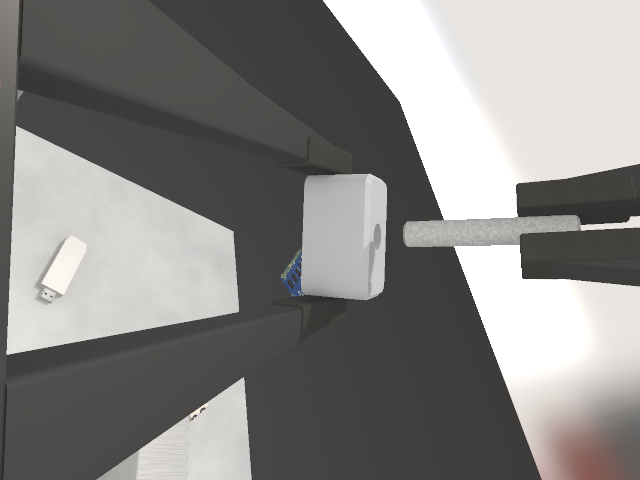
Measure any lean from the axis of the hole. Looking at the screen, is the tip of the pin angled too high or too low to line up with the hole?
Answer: Too low
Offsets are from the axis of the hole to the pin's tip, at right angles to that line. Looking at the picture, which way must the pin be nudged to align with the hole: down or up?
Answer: Down
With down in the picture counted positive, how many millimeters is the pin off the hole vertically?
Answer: -1.0 mm
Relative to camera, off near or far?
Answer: Near
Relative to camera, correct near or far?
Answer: Far
